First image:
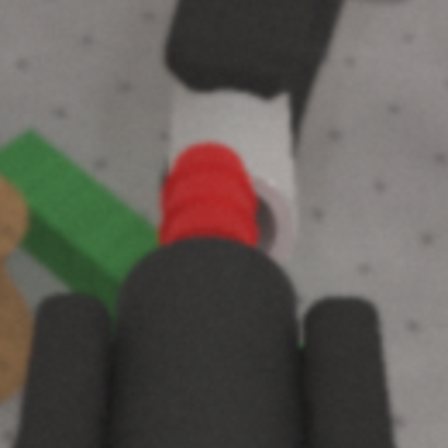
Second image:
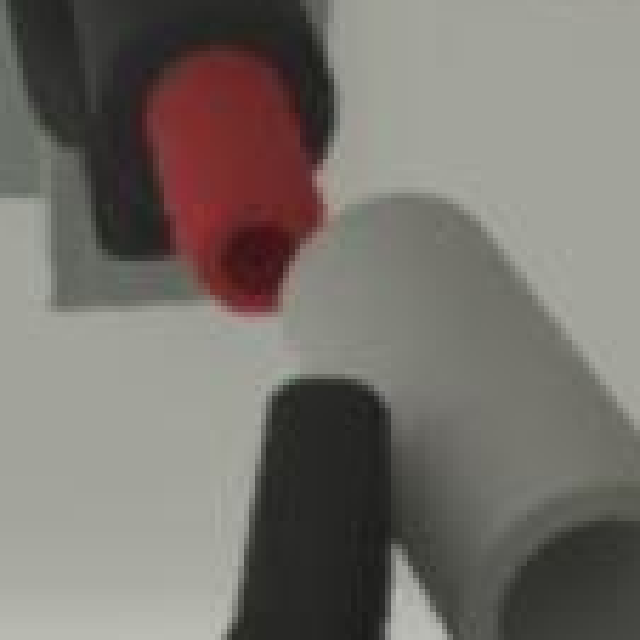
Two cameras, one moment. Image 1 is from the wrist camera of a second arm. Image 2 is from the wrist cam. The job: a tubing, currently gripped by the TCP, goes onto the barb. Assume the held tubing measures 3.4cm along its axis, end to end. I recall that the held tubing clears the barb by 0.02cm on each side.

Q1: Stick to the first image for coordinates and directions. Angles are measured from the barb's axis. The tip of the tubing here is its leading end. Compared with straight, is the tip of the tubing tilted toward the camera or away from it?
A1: The tip is tilted 7° toward the camera.
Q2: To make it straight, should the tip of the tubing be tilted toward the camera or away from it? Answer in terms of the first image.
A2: The tip should be tilted 7° away from the camera.
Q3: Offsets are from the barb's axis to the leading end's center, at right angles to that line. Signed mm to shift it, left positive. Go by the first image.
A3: 2.1 mm
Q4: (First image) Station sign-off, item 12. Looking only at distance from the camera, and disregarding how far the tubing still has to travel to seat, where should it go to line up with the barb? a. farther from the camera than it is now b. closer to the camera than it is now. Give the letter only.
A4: b
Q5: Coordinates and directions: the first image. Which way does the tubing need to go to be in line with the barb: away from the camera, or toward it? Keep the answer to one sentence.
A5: It needs to go toward the camera.
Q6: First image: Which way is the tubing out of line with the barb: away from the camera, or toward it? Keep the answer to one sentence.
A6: It is out of line away from the camera.
